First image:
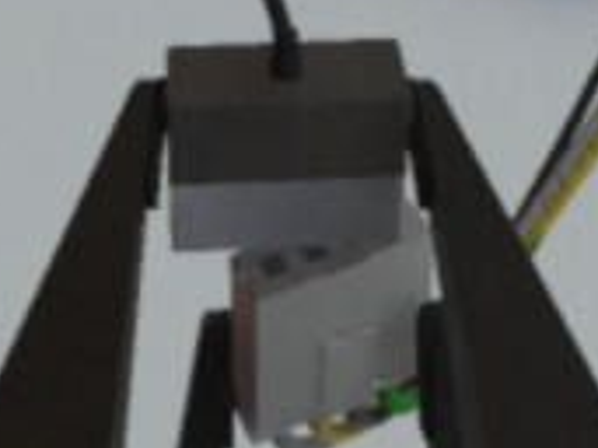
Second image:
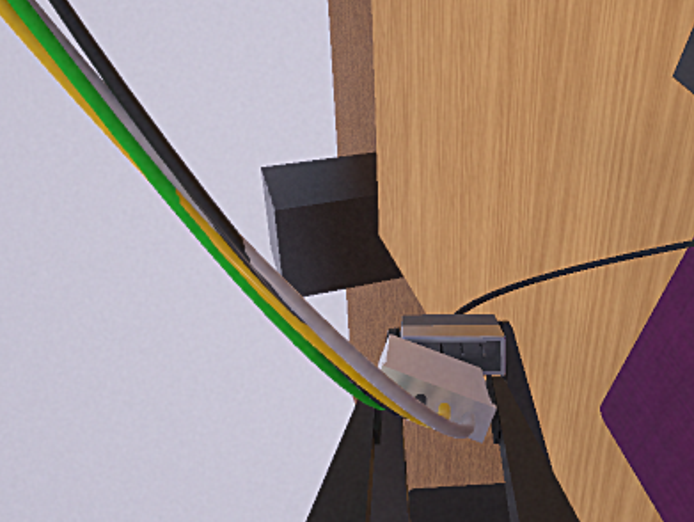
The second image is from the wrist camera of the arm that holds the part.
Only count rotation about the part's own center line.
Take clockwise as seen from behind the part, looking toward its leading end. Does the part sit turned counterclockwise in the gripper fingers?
No

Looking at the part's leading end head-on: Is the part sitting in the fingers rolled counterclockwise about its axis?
Yes

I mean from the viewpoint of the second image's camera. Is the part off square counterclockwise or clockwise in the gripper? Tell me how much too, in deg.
22° clockwise
